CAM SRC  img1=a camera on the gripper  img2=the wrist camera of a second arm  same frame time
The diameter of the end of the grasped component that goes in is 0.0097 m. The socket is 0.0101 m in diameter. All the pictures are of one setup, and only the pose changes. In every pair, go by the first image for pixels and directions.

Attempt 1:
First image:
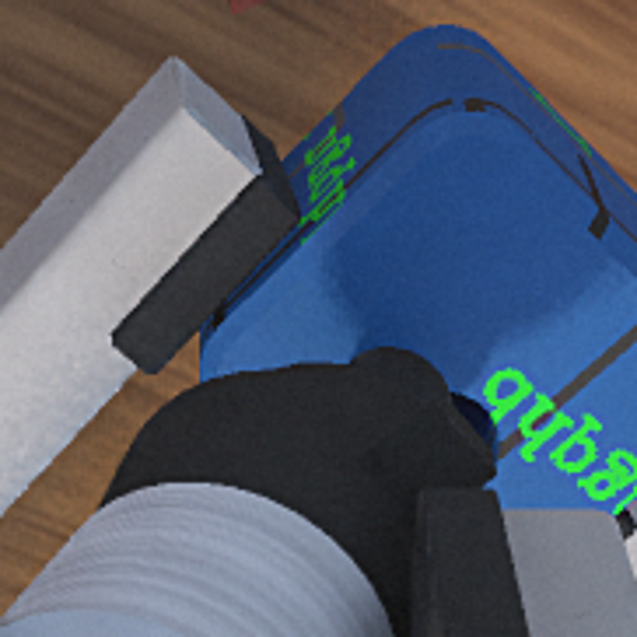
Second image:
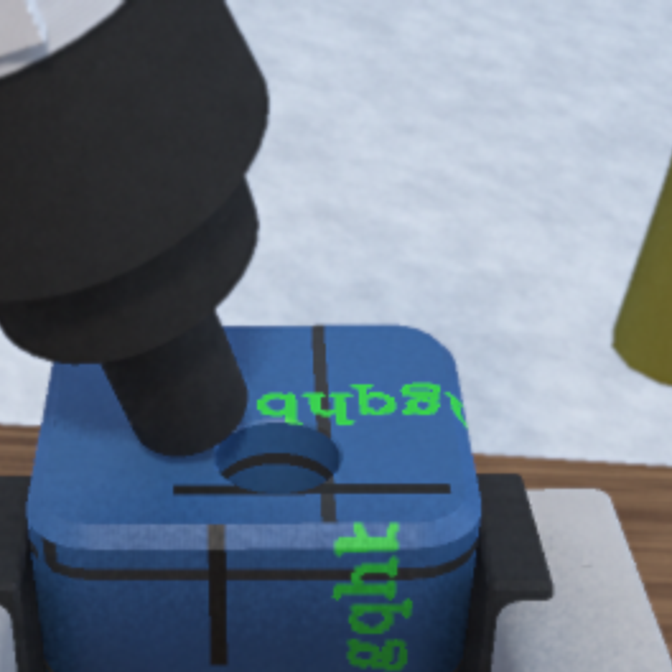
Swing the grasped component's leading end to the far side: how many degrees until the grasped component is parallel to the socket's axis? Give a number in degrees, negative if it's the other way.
-6
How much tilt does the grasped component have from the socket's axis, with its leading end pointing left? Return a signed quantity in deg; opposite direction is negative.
-20
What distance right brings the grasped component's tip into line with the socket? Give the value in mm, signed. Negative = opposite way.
3
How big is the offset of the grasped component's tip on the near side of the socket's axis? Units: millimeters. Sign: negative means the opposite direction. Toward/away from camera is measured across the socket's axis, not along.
6
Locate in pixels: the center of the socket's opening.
(437, 449)
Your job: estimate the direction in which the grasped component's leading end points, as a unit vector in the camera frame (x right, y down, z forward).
[0.38, -0.55, 0.74]

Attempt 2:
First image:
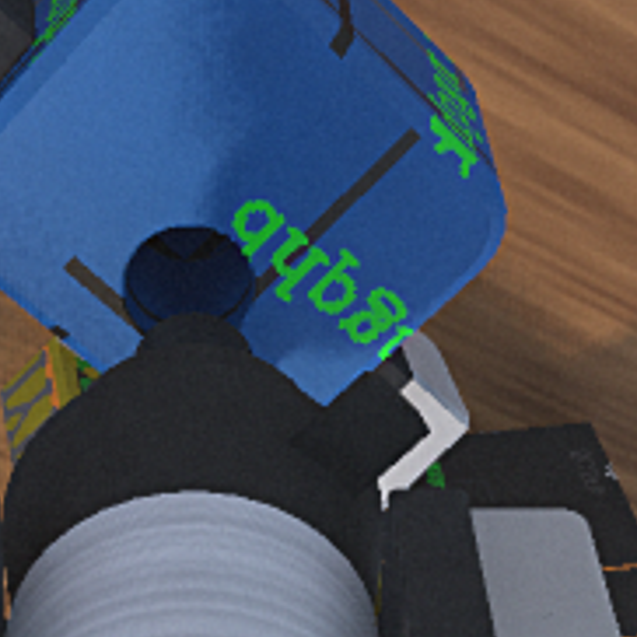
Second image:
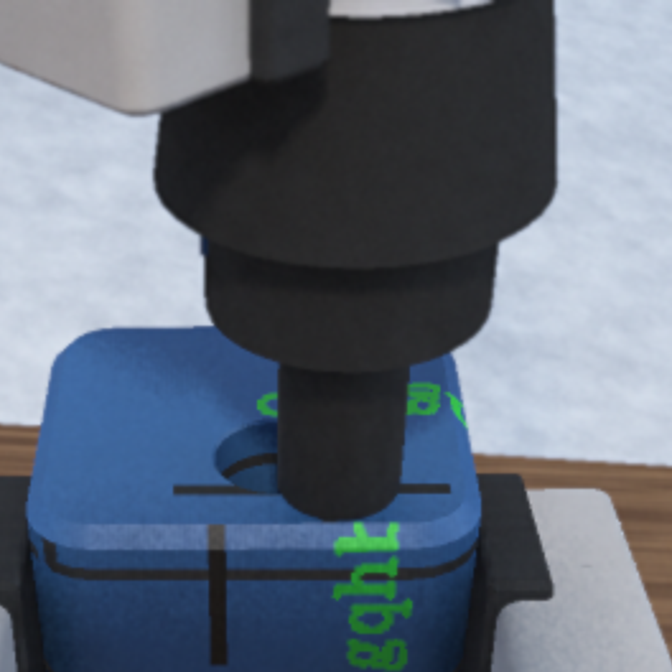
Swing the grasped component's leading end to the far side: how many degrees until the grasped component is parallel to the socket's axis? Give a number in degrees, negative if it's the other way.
0
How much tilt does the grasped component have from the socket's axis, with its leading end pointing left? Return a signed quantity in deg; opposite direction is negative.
0
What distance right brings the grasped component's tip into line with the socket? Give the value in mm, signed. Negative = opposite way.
0
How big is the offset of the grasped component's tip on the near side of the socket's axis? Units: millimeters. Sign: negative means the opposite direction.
-7
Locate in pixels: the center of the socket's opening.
(188, 288)
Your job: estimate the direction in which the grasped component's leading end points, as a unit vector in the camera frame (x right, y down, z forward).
[0.03, -0.64, 0.77]

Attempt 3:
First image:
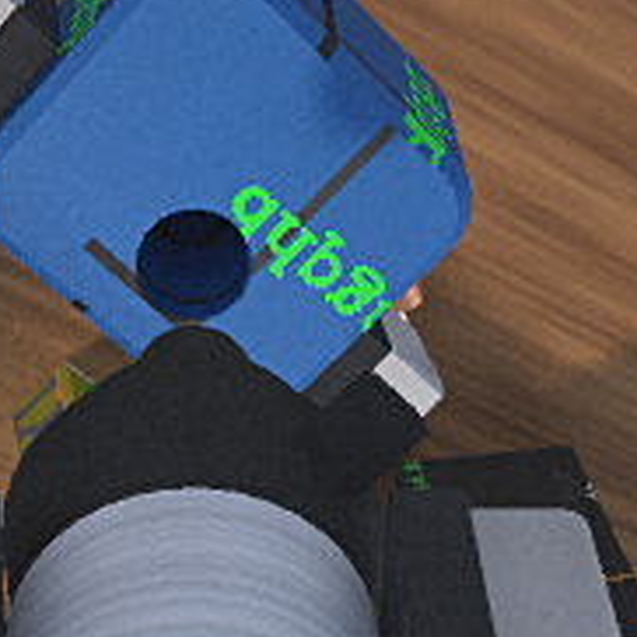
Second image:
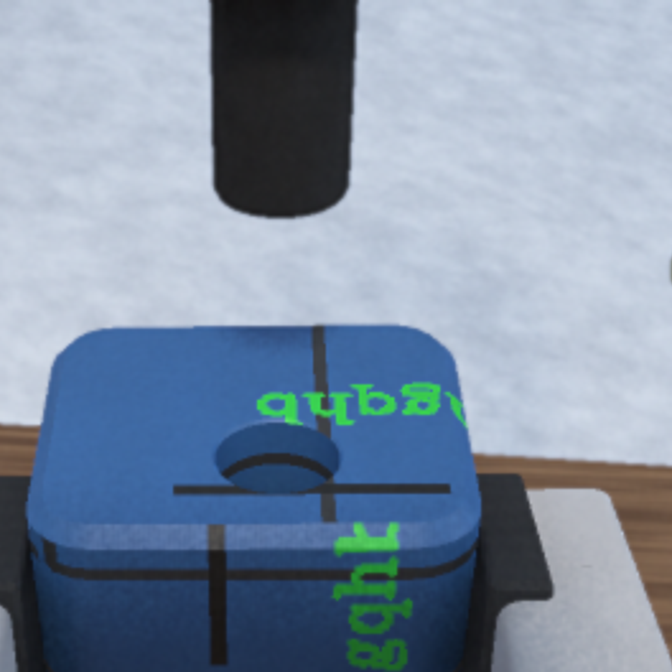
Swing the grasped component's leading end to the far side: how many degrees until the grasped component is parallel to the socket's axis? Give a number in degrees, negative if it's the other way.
0
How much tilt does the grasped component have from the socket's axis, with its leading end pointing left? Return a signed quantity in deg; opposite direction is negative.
0
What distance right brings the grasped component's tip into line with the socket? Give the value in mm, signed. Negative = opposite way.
0
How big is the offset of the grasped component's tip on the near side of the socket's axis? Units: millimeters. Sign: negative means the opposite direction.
0
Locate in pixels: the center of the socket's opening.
(193, 265)
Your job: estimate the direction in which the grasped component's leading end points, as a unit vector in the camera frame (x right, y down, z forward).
[0.03, -0.61, 0.79]

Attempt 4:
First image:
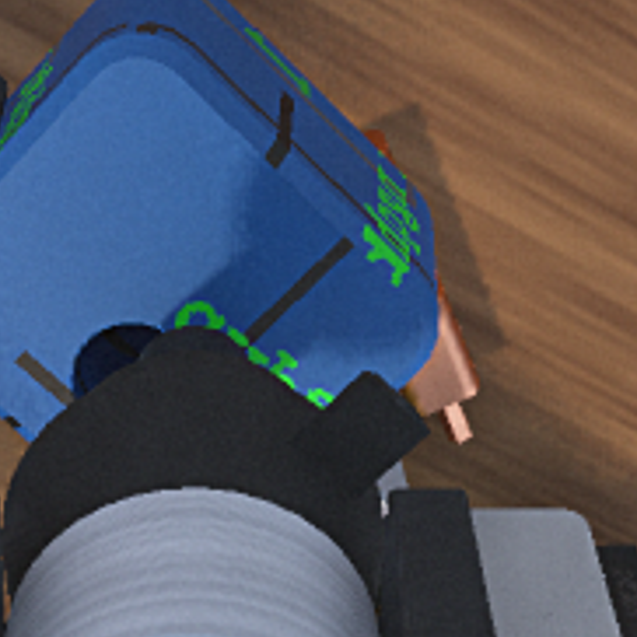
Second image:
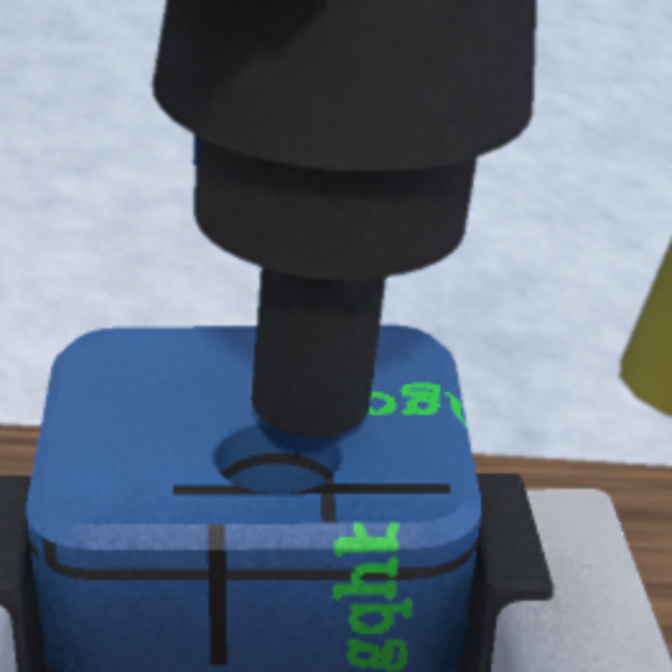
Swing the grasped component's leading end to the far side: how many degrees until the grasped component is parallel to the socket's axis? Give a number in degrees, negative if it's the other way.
1
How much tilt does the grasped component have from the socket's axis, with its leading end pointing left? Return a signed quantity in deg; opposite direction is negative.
4
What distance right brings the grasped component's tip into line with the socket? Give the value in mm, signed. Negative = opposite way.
-5
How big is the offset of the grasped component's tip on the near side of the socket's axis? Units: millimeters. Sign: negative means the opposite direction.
2
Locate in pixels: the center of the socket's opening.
(134, 383)
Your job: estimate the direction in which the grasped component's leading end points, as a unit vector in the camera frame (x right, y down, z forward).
[0.03, -0.61, 0.79]

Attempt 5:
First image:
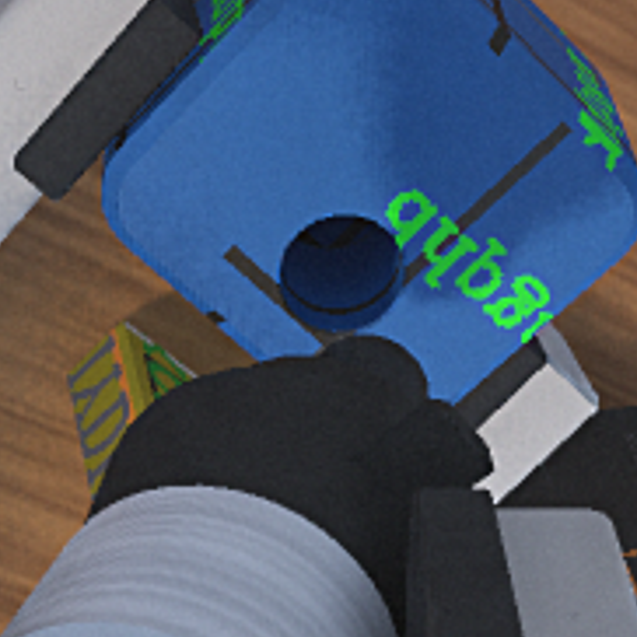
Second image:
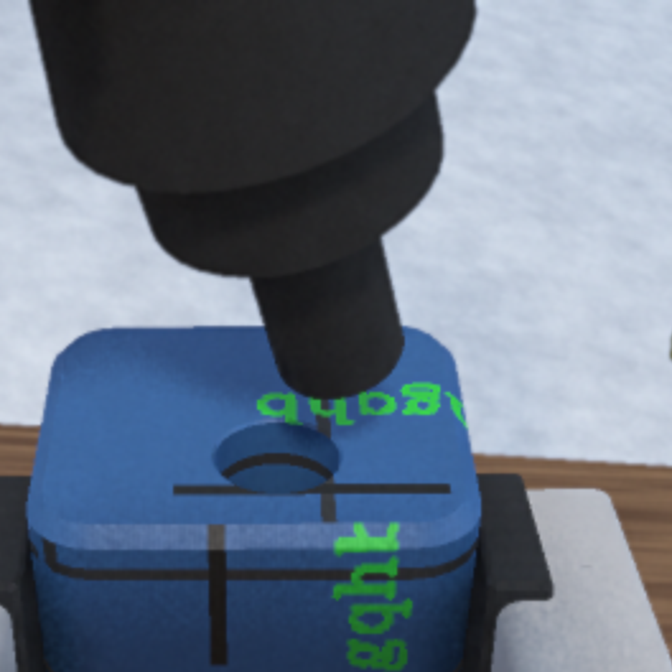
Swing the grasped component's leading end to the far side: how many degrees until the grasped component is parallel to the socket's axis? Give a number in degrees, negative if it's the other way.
-5
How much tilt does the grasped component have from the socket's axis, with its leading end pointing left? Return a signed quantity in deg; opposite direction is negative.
-17
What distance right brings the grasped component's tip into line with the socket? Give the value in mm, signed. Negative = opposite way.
-1
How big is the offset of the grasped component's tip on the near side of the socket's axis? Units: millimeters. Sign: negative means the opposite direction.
-5
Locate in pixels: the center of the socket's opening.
(342, 275)
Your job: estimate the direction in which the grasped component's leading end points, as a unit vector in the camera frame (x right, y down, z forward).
[0.33, -0.58, 0.74]
